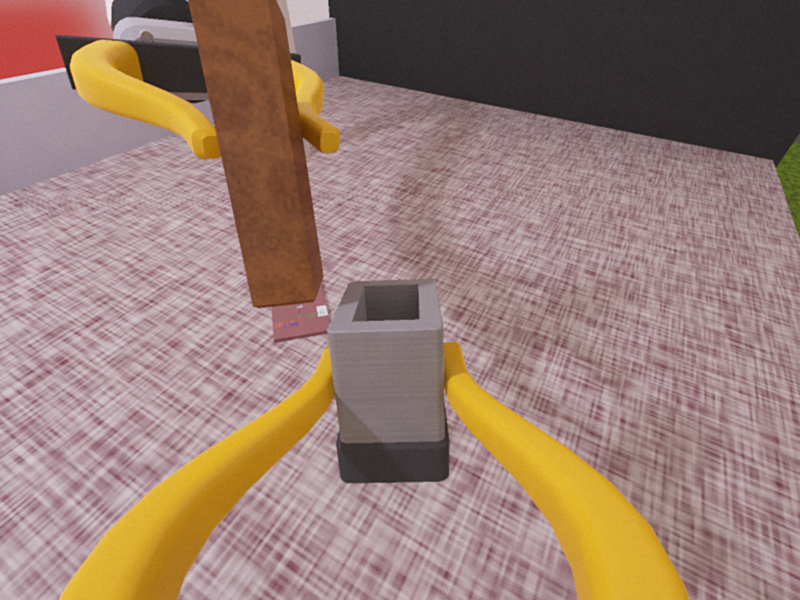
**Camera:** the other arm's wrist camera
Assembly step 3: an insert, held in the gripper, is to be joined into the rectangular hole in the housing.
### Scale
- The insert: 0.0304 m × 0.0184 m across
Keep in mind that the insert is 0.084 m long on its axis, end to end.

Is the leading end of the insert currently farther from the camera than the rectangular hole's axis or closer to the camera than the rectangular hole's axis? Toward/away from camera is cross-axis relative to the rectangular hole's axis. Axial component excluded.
farther
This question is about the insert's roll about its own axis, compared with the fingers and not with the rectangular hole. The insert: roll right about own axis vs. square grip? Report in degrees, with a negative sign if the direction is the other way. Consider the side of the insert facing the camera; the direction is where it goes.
-27
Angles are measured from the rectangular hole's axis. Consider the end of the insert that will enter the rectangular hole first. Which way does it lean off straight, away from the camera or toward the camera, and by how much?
Toward the camera, 4°
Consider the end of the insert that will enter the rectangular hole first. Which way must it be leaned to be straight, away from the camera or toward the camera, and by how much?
Away from the camera, 4°
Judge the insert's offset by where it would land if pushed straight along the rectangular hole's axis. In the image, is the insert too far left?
Yes
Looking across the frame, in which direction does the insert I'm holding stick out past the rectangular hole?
To the left.
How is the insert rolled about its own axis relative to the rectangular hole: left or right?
right
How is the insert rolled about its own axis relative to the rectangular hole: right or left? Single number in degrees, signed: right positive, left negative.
8
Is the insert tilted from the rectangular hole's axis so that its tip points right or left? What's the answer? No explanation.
right
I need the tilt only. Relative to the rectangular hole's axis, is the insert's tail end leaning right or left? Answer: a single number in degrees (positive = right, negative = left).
-2
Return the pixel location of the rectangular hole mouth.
[388, 300]
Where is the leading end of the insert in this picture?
[292, 292]
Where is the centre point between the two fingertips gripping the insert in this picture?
[275, 144]
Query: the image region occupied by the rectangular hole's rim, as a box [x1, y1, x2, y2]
[351, 284, 420, 321]
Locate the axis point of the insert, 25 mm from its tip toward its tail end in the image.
[279, 216]
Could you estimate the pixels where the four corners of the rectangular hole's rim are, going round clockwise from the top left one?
[363, 286], [418, 284], [420, 319], [351, 321]
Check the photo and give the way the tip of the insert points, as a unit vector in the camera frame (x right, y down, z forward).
[0.09, 0.95, 0.30]
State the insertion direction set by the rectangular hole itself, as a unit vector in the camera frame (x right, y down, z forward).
[0.04, 0.93, 0.36]
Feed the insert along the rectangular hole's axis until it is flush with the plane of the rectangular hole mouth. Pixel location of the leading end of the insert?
[293, 296]
